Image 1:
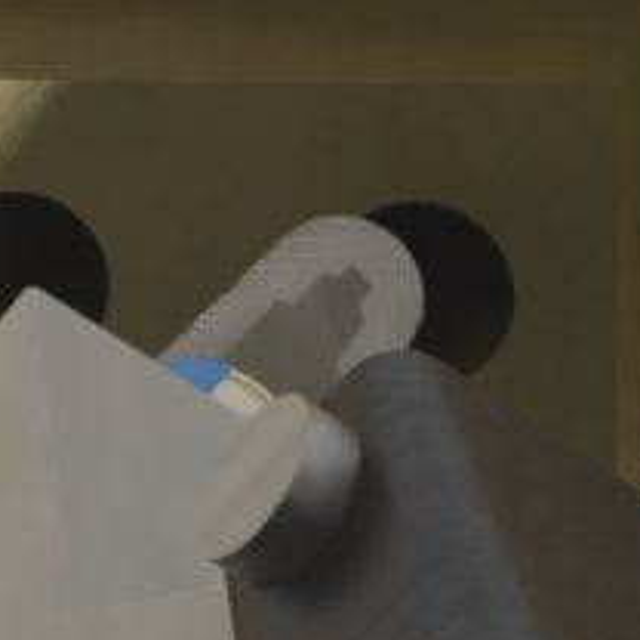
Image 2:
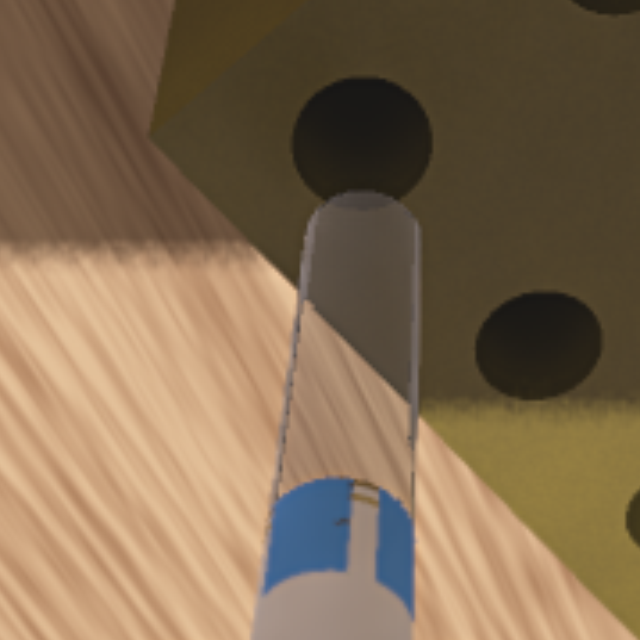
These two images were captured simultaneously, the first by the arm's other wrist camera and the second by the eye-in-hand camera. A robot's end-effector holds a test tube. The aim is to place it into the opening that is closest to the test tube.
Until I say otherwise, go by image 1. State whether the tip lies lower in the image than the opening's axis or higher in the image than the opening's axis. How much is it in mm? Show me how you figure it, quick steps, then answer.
Tip at [343, 293], opening at [417, 295]
Gap along the axis ≈ 11.2 mm
Pushed straight in, it lands at [371, 255]
Its miss has a component of 35.6 px toward the top of the picture
Scale that way ≈ 12.73 px/mm
Offset = 35.6 / 12.73 = 2.8 mm
Answer: Higher, 2.8 mm

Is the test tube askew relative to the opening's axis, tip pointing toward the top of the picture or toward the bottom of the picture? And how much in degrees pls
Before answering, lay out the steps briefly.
Tip at [343, 293]
30 mm back along its center line: [258, 396]
If it were straight, that would be at [248, 425]
The difference has a component of 29.2 px toward the top of the picture
At about 16.08 px/mm, that's 29.2 / 16.08 = 1.8 mm
Its rear end leans asin(1.8 / 30) = 3° that way, so its tip points toward the bottom of the picture
Answer: Down, 3°

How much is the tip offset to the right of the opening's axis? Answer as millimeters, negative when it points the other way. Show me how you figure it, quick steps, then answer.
Tip at [343, 293], opening at [417, 295]
Gap along the axis ≈ 11.2 mm
Pushed straight in, it lands at [371, 255]
Its miss has a component of 47.9 px to the left
Scale that way ≈ 13.12 px/mm
Offset = 47.9 / 13.12 = 3.7 mm
Answer: -3.7

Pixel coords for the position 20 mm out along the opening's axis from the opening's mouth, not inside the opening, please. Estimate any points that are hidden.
[371, 372]

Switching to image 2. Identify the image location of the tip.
[363, 239]

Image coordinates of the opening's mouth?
[362, 145]

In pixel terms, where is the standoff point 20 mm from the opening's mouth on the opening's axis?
[366, 241]

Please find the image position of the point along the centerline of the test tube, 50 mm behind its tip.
[337, 577]

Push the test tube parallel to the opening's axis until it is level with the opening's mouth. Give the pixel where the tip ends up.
[361, 186]
